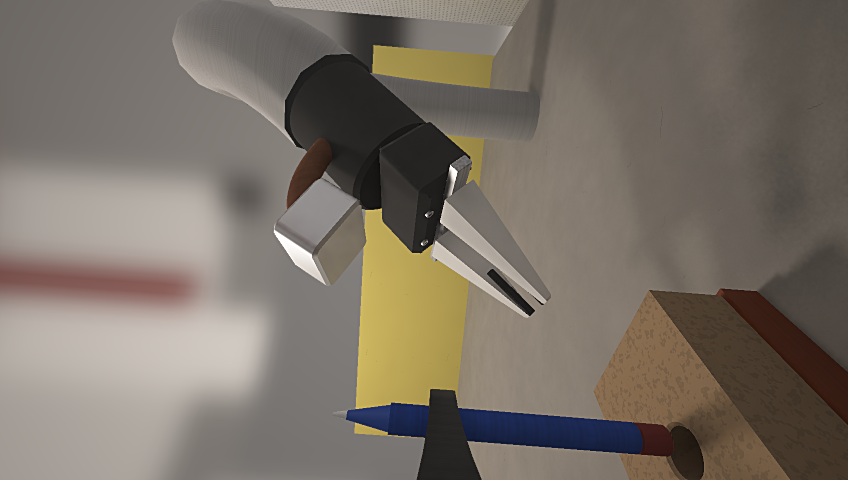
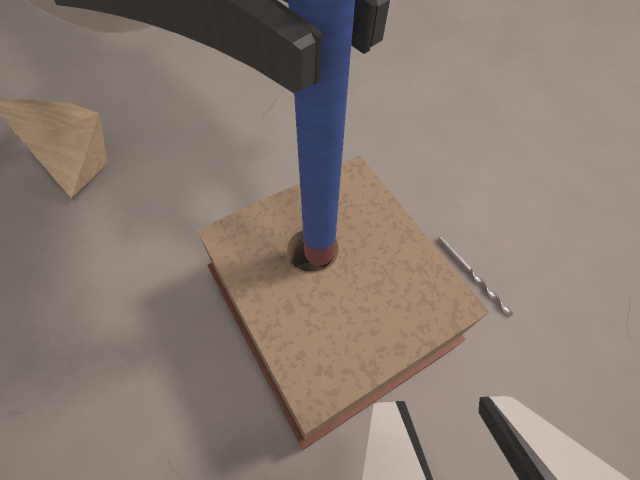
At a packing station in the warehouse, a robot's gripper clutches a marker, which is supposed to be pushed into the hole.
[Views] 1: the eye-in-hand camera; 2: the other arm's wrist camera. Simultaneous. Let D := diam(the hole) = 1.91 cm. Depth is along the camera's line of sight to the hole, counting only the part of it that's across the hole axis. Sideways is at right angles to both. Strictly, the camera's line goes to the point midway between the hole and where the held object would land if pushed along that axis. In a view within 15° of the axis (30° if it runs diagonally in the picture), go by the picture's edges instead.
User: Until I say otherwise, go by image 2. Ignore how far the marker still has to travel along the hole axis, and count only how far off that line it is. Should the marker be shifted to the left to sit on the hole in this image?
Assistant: Yes

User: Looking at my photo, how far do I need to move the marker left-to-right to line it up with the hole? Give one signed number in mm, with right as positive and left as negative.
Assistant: -3 mm

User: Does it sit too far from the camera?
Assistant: No.

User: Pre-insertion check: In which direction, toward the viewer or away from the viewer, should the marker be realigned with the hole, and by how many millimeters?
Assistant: Away from the viewer, 4 mm

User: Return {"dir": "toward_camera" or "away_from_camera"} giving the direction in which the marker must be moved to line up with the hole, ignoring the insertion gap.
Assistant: {"dir": "away_from_camera"}

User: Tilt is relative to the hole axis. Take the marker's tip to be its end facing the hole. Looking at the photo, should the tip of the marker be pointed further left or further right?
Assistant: It should be pointed further left.
